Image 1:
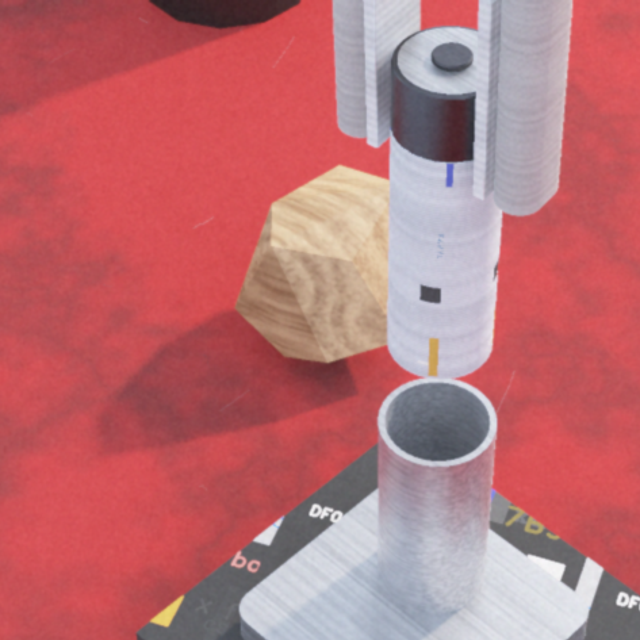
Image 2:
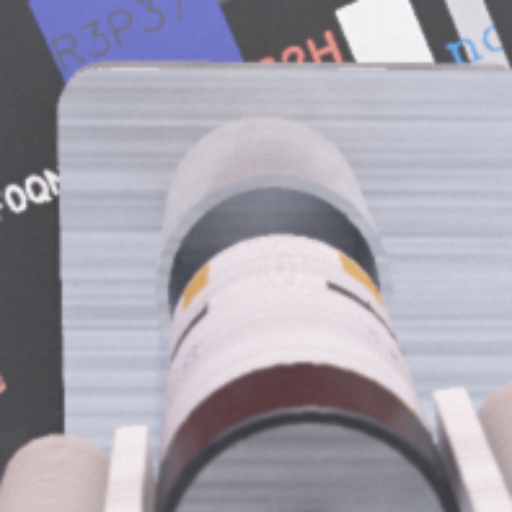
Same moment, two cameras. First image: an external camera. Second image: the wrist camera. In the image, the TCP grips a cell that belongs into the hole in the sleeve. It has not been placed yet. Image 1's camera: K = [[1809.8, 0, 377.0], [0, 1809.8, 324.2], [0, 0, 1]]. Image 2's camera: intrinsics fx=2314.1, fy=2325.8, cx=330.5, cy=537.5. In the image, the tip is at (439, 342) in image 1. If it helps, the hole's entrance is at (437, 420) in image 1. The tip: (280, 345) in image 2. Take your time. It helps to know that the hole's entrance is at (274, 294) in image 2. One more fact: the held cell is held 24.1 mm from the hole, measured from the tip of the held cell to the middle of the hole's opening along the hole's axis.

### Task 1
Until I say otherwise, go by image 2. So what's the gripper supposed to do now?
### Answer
It's lined up and straight, so guide it straight in.
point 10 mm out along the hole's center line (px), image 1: (438, 388)
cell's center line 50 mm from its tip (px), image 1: (448, 149)
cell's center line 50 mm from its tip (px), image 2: (299, 484)
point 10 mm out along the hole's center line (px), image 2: (276, 313)
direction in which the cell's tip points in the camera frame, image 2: [-0.05, -0.28, 0.96]
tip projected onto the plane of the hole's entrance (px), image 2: (274, 296)
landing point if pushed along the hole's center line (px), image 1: (436, 421)
